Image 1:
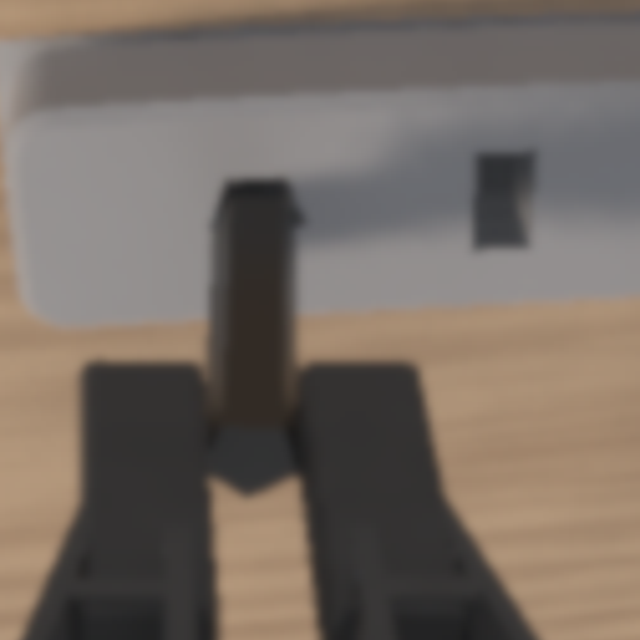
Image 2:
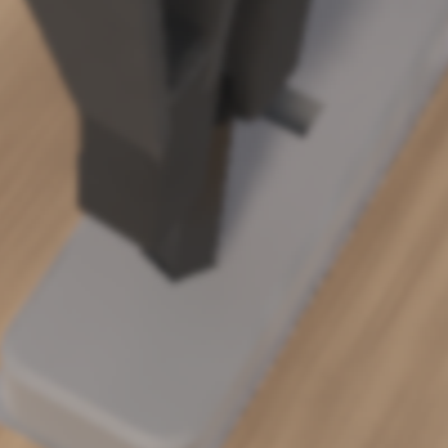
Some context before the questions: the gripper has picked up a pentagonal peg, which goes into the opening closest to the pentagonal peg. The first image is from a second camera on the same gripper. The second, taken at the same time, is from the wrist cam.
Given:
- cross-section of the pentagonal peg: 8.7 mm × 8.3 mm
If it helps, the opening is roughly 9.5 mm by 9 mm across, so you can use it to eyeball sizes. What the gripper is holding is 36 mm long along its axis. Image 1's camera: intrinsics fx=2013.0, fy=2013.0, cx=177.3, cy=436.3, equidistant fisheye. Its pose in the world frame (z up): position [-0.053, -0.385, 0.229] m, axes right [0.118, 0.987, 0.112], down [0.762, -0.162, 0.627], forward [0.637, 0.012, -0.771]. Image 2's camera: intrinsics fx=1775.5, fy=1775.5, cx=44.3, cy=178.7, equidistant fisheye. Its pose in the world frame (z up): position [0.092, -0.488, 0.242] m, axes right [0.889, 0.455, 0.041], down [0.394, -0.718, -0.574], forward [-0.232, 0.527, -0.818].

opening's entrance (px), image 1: (257, 213)
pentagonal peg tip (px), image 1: (255, 227)
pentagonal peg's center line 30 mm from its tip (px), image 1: (251, 416)
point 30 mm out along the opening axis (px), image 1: (279, 396)
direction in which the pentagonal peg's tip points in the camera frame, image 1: [0.04, -0.64, 0.76]
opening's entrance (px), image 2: (180, 247)
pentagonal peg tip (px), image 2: (185, 246)
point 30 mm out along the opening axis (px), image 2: (198, 113)
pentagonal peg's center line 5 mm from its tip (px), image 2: (186, 228)
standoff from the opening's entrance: 1.5 mm
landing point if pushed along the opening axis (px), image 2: (184, 252)
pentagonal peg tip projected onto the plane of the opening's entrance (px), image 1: (254, 219)

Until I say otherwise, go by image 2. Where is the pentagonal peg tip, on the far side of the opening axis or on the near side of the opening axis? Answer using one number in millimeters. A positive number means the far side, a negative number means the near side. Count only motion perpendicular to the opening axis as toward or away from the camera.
-0.6

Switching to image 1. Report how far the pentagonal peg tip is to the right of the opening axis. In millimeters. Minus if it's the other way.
-0.4

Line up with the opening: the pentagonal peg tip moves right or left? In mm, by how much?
right, 0.4 mm

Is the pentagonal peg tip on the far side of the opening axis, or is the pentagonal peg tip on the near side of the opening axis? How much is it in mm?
far side, 0.7 mm

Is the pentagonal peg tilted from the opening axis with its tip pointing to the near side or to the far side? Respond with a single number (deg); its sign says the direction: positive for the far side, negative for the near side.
0
